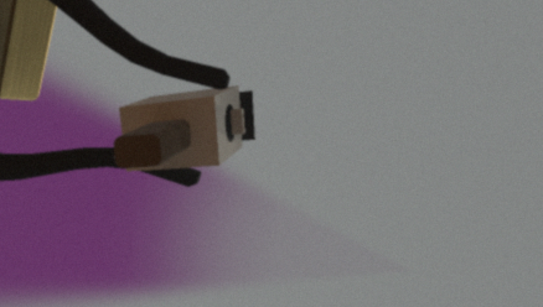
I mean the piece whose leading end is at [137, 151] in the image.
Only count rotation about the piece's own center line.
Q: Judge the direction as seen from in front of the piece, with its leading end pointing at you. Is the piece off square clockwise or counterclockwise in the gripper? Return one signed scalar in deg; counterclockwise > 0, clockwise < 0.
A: 21
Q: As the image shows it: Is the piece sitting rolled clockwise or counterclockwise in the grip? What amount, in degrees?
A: 21° counterclockwise
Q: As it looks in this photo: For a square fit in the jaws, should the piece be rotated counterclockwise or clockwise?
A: Clockwise
